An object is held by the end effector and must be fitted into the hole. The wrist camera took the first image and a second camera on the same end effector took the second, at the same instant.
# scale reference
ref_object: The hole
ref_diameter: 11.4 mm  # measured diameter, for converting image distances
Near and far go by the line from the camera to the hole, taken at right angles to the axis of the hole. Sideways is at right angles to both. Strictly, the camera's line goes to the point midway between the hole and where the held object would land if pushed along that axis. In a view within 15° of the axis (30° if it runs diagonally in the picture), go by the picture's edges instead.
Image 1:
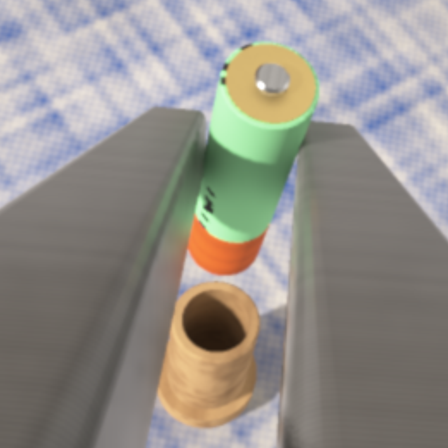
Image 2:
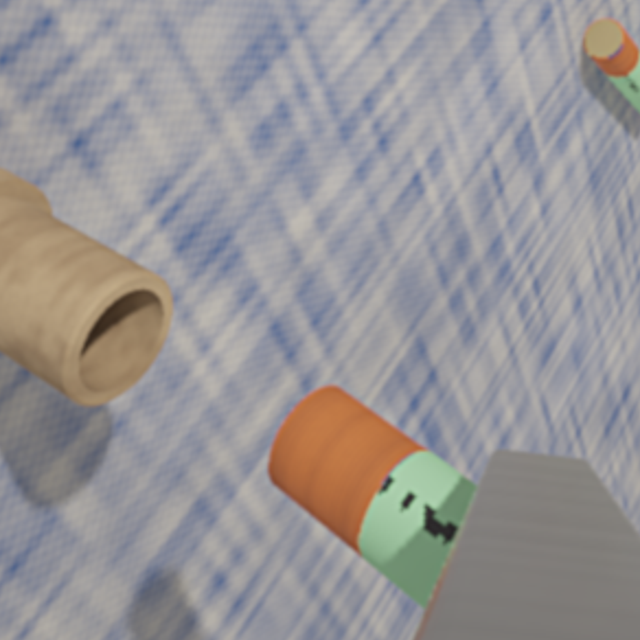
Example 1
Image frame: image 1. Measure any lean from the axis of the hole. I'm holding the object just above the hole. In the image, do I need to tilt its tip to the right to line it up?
Yes
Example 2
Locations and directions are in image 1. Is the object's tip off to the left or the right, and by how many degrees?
The left, 3°
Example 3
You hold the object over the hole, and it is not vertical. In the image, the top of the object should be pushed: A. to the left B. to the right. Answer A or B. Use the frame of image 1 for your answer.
A
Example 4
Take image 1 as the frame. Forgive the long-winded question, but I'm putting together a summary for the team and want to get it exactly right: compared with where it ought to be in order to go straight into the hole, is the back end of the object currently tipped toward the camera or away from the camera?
Toward
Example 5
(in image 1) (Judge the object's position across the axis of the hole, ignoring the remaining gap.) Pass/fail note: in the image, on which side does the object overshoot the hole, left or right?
Left
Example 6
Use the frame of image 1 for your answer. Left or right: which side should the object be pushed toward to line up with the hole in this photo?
right
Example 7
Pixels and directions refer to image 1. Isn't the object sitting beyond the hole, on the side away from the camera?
Yes
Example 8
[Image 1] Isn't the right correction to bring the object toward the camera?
Yes
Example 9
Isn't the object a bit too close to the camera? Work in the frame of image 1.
No
